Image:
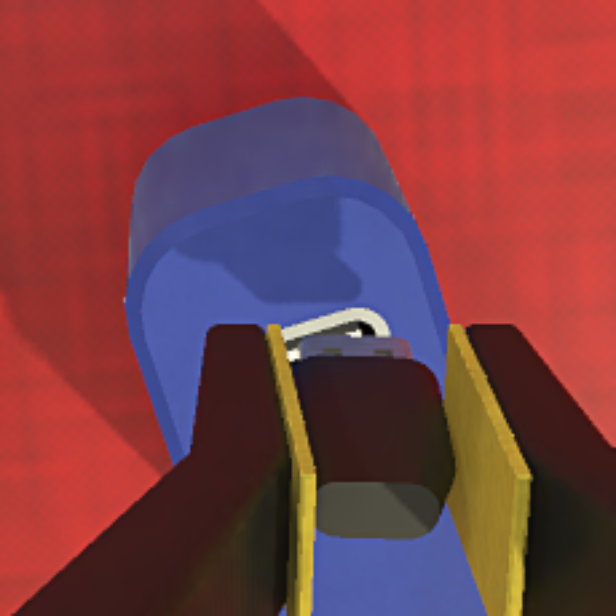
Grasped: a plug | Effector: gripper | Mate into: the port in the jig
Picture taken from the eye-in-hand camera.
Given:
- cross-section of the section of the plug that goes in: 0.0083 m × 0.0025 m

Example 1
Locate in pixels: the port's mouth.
(319,350)
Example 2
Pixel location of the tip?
(354,350)
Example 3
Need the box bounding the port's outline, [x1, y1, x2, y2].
[262, 320, 377, 380]
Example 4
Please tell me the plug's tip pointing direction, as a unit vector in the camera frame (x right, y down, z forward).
[0.07, -0.35, 0.93]
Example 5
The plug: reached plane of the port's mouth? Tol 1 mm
no
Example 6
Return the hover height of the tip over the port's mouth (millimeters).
4.5
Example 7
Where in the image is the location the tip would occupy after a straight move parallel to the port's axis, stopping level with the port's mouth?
(349,332)
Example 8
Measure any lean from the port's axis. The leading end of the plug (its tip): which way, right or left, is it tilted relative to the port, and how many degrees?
Right, 3°
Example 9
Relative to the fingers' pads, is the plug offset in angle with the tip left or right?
right
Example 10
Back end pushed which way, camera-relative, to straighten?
Toward the camera.
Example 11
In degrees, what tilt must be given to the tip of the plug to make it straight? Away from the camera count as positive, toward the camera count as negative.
+5°
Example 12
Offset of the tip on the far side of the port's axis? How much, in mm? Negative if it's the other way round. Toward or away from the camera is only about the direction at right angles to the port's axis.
-0.9
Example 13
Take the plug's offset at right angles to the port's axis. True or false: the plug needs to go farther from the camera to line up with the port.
True
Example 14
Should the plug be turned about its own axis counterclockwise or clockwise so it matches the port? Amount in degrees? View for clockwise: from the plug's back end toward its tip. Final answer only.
19° counterclockwise
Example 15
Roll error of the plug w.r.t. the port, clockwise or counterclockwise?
clockwise
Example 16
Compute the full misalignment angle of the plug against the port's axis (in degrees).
6
